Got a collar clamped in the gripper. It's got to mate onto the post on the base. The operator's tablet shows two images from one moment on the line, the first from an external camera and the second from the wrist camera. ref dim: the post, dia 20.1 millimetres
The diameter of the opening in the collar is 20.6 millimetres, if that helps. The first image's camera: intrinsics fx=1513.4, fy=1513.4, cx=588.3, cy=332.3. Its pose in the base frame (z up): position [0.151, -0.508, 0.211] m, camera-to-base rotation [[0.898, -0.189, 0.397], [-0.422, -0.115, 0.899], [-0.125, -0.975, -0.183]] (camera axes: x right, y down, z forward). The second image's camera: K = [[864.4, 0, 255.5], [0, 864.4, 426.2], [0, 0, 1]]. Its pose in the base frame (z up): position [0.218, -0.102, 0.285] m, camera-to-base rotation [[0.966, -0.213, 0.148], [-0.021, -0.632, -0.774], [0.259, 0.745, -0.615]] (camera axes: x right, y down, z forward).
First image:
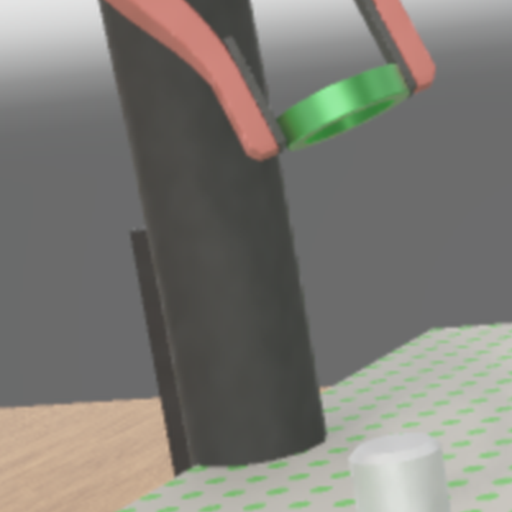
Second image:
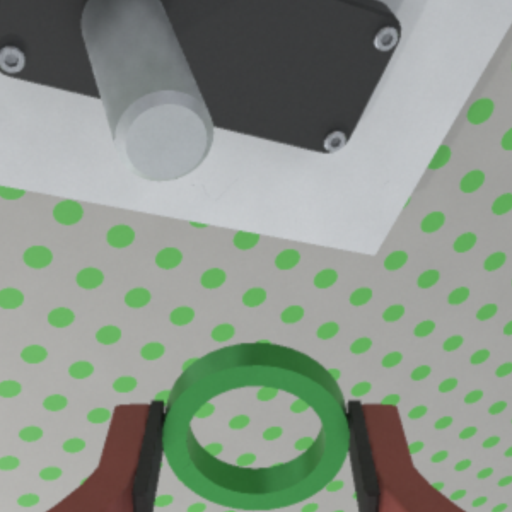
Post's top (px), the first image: (393, 443)
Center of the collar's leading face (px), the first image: (349, 121)
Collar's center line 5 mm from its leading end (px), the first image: (338, 99)
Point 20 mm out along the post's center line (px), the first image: (379, 353)
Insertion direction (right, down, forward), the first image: [0.12, 0.98, 0.18]
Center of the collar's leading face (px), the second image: (256, 417)
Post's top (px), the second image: (166, 142)
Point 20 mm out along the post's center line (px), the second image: (187, 201)
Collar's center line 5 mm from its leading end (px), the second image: (256, 438)
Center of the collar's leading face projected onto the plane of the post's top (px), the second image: (167, 165)
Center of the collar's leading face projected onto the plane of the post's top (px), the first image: (399, 447)

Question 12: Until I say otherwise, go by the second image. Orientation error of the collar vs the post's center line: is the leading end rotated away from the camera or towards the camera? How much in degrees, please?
15° away

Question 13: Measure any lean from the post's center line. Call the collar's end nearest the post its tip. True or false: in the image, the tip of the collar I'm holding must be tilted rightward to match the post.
False

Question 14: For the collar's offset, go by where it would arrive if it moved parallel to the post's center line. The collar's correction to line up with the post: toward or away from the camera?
Toward

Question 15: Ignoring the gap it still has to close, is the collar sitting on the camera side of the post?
No
